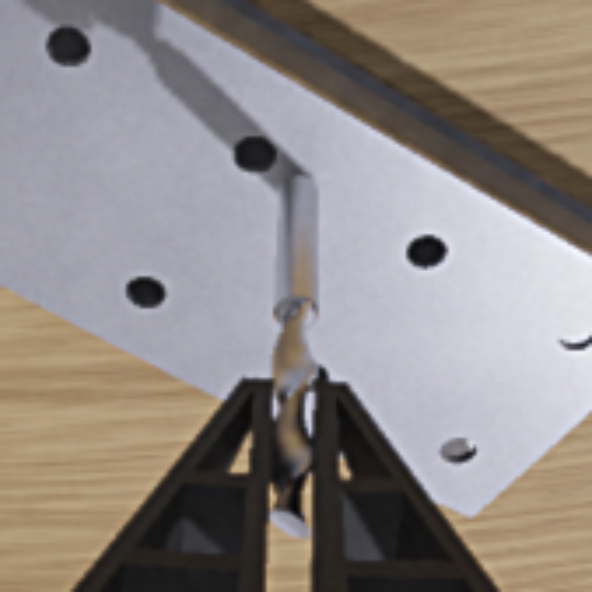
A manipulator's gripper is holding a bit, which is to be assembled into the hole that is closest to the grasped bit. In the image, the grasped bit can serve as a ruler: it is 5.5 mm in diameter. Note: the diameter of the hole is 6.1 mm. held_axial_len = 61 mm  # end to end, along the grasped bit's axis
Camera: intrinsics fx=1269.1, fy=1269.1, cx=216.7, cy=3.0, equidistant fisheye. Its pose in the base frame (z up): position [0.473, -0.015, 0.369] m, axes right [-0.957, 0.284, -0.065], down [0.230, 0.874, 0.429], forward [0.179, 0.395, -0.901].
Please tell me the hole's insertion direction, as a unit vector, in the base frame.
[0.00, 0.00, -1.00]
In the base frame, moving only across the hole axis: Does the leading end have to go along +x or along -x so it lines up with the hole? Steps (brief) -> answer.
Move right ≈ -6.2 mm, along [-0.95, 0.30, 0.00]
Move to the far side ≈ -5.4 mm, along [0.30, 0.95, 0.00]
x: -6.2 × -0.95 + -5.4 × 0.3 = 4.3 mm
So: +x
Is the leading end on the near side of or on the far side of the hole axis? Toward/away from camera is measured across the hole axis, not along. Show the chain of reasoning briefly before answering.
Leading end at (298, 190), hole at (254, 154)
Gap along the axis ≈ 0.1 mm
Pushed straight in, it lands at (298, 189)
Its miss has a component of 32.6 px to the far side
Scale that way ≈ 6.08 px/mm
Offset = 32.6 / 6.08 = 5.4 mm
So: Far side
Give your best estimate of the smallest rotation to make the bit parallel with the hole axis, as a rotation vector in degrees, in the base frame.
[0, 0, 0]
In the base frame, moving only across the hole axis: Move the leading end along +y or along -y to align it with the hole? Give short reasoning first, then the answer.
Move right ≈ -6.2 mm, along [-0.95, 0.30, 0.00]
Move to the far side ≈ -5.4 mm, along [0.30, 0.95, 0.00]
y: -6.2 × 0.3 + -5.4 × 0.95 = -7.0 mm
So: -y
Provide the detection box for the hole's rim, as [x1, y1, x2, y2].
[232, 135, 277, 173]
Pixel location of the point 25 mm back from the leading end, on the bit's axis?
(296, 303)
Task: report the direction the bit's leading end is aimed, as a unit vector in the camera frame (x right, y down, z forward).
[0.07, -0.43, 0.90]
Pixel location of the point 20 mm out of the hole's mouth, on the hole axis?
(248, 241)
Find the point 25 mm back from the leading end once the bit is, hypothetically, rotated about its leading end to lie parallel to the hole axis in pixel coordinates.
(296, 303)
